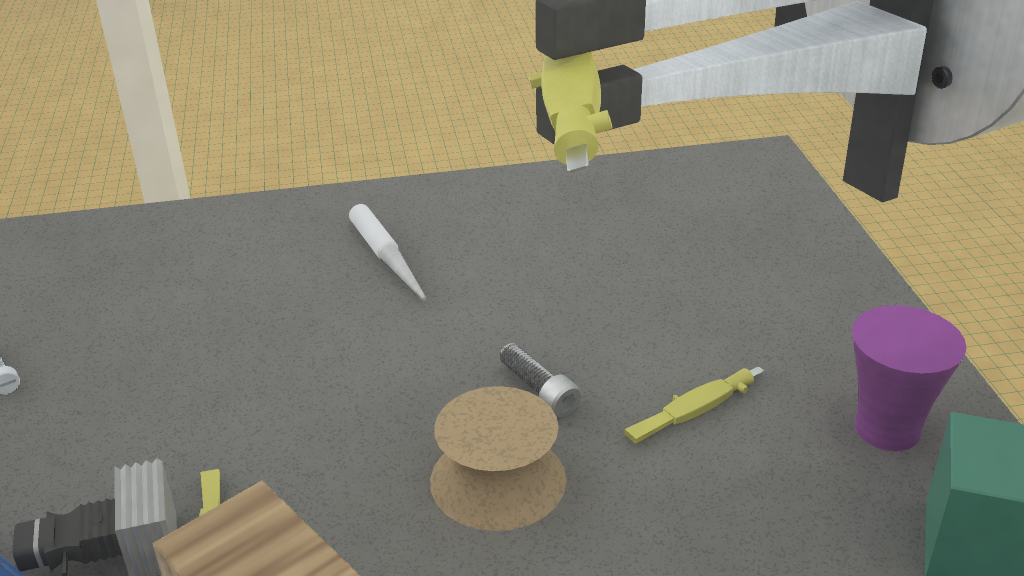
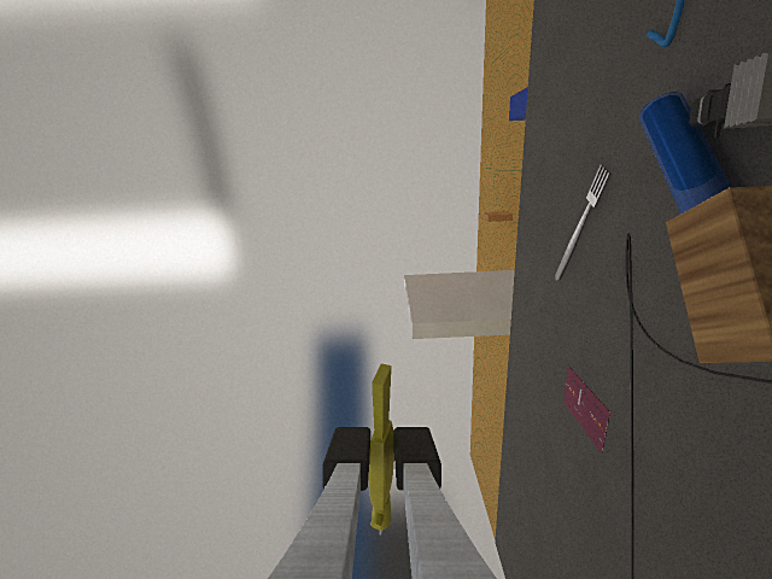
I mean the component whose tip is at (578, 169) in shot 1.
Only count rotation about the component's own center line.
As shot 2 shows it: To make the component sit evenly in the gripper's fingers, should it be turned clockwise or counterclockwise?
Counterclockwise
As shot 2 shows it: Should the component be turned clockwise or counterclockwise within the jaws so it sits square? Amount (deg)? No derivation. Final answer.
18° counterclockwise
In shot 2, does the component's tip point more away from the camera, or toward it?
Away
